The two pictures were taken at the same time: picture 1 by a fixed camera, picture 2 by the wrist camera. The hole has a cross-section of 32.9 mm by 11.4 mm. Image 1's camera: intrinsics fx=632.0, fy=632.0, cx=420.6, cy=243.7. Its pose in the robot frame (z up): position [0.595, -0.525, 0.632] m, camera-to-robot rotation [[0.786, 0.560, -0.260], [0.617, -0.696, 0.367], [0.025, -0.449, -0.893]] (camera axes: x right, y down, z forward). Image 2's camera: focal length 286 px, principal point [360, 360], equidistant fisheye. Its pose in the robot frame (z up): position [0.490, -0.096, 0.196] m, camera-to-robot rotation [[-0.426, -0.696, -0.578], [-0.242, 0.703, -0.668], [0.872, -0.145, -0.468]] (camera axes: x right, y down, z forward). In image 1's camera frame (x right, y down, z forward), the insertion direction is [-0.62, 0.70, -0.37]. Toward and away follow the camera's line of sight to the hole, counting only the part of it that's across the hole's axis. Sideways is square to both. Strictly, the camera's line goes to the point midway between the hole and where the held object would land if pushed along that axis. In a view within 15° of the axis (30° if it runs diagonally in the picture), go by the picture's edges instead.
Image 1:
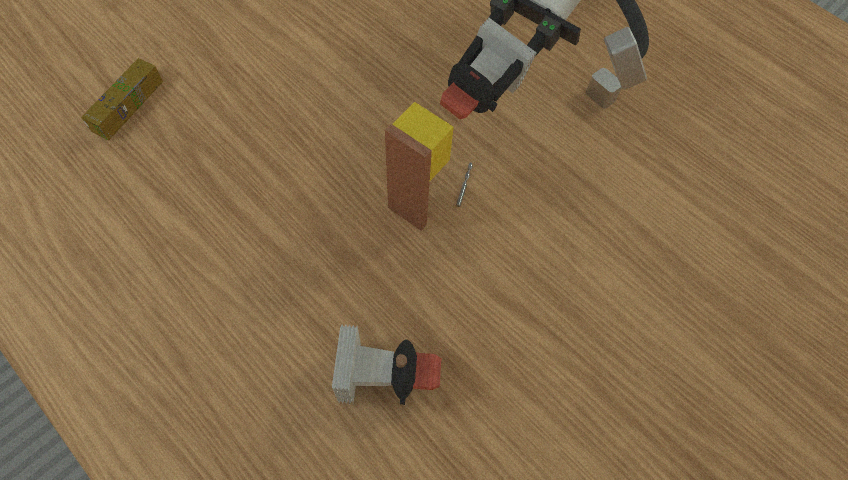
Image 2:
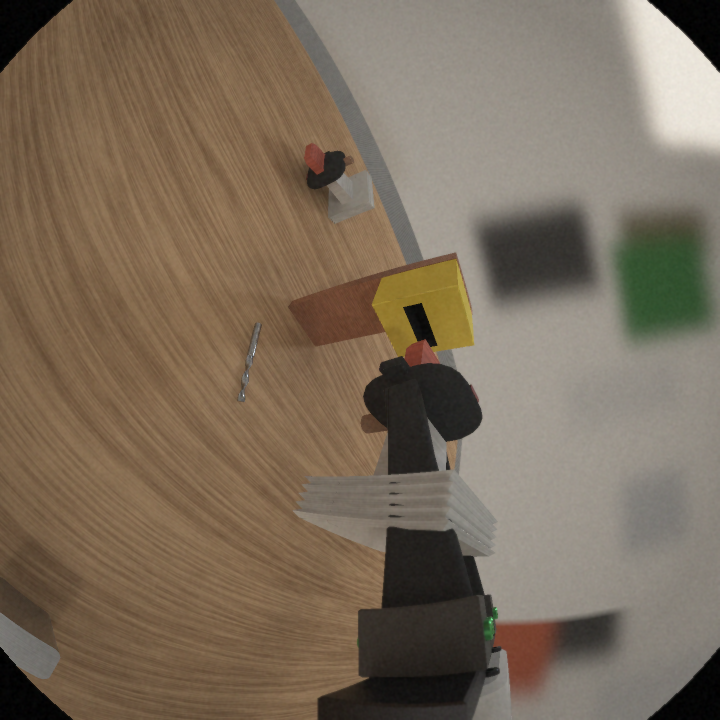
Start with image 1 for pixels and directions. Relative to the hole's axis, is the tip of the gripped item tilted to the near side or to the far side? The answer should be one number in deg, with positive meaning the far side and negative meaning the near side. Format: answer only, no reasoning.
0
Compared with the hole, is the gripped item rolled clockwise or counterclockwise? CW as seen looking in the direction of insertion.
counterclockwise
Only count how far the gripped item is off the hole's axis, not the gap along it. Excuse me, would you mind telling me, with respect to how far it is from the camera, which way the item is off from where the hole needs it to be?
Too near the camera
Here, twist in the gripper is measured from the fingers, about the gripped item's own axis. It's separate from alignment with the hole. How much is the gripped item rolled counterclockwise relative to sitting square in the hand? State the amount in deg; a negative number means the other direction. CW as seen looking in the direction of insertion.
+9
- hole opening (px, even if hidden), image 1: [432, 132]
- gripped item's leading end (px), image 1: [450, 109]
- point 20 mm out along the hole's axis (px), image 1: [445, 119]
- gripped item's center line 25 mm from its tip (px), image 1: [466, 93]
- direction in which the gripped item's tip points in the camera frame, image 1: [-0.61, 0.70, -0.36]
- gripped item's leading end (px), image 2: [429, 357]
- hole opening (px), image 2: [421, 327]
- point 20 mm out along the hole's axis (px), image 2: [417, 350]
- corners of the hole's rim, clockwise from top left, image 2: [402, 307], [421, 302], [437, 345], [420, 348]
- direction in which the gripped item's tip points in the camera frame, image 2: [0.23, -0.70, 0.67]
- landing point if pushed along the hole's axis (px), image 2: [432, 325]
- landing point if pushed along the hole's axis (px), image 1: [432, 128]
